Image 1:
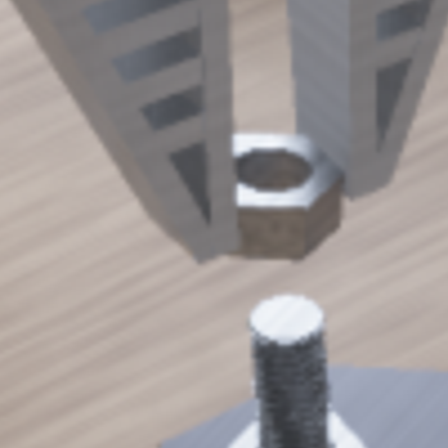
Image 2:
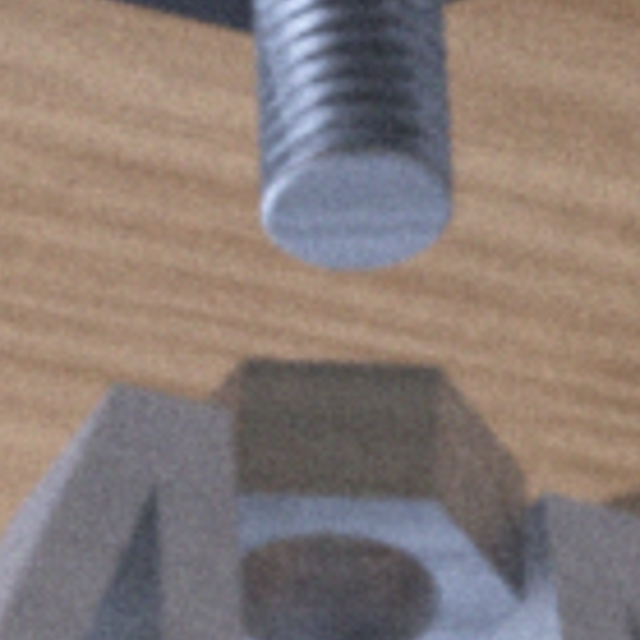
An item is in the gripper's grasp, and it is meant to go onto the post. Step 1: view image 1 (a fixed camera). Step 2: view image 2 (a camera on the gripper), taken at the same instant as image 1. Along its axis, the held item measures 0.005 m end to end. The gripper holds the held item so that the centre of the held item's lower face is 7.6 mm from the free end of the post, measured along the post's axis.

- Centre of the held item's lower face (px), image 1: (268, 226)
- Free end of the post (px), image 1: (286, 317)
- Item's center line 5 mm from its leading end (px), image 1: (270, 171)
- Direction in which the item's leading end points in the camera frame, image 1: [-0.03, 0.81, 0.59]
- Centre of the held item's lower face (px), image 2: (337, 458)
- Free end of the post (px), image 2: (357, 215)
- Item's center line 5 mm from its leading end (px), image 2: (330, 596)
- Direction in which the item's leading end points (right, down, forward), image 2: [0.09, -0.84, 0.53]
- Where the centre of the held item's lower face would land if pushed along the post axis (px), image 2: (329, 249)
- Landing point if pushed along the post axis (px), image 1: (274, 306)
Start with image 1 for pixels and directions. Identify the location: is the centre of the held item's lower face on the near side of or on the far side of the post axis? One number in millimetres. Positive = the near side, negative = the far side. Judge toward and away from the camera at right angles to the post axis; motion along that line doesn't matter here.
-1.6
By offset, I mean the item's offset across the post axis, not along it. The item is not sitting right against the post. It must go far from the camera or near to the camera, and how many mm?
Near to the camera, by 1.6 mm.
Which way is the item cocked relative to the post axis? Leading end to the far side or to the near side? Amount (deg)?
1° to the near side
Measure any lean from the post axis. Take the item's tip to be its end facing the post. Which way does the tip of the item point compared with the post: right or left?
Left
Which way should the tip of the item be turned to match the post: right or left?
Right
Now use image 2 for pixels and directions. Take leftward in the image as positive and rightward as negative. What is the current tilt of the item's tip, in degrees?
-4°
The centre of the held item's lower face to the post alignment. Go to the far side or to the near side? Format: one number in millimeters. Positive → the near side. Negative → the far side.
1.6
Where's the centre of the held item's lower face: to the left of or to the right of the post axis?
Left
